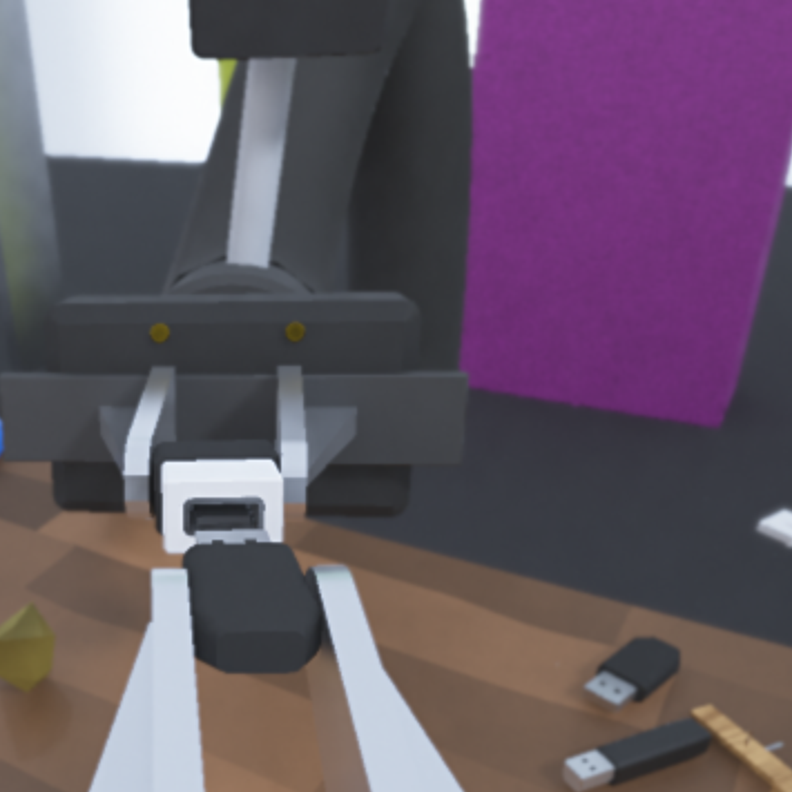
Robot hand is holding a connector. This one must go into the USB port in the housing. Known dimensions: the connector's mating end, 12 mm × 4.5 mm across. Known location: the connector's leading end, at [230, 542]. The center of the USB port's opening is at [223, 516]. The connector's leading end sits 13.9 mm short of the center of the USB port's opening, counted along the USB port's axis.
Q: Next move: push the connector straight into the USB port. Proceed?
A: Yes. It's lined up and straight, so guide it straight in.
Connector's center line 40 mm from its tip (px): [260, 649]
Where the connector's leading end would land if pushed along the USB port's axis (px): [223, 516]
